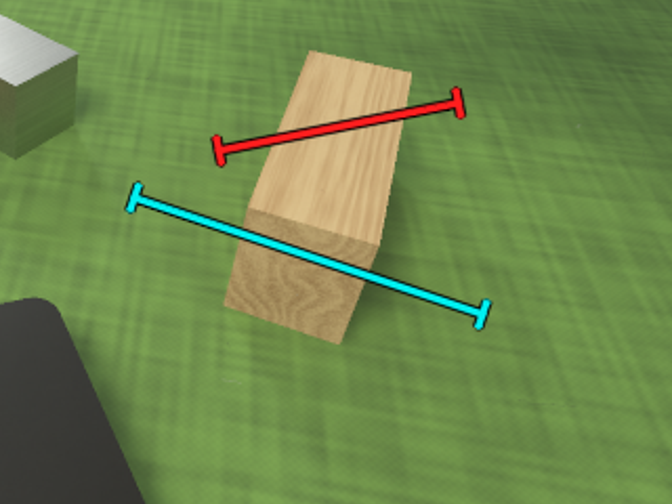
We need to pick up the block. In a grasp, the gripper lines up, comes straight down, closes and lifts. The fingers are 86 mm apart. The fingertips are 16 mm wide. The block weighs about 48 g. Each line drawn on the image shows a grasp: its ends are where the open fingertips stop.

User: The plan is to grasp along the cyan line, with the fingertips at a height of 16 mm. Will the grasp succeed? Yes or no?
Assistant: Yes
